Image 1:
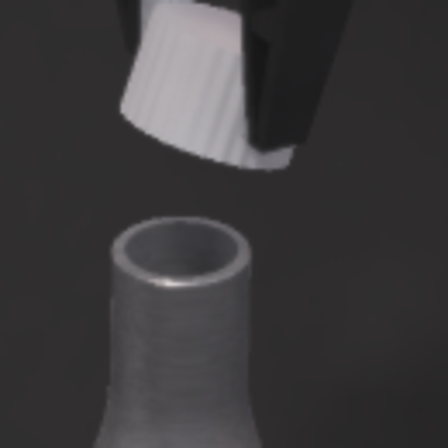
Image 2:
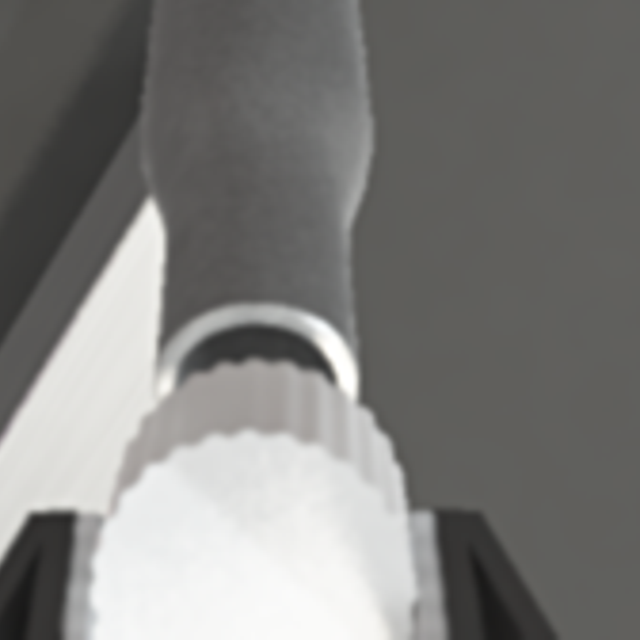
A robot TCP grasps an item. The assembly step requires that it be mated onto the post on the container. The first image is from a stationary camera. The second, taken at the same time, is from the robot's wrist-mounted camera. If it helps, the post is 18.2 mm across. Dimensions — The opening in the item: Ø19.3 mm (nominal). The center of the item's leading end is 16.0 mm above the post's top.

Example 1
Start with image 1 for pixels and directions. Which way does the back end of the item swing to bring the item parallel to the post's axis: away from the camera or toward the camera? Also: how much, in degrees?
Toward, 13°
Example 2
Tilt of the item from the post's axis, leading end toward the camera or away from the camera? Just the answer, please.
Toward
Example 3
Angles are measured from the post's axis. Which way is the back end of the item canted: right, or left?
It's canted right.
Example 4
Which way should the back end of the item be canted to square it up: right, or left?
It should be canted left.
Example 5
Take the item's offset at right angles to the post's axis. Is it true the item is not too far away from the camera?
No
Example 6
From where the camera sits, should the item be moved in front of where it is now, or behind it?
in front
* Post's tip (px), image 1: [181, 249]
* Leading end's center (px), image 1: [204, 134]
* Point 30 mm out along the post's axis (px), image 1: [185, 42]
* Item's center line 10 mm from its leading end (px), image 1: [228, 62]
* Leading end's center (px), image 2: [258, 506]
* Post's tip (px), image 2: [256, 390]
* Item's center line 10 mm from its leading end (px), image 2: [254, 567]
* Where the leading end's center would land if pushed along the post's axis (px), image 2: [258, 363]
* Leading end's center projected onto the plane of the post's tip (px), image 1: [202, 243]
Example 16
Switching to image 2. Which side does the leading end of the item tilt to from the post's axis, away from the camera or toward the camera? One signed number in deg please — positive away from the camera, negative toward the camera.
22
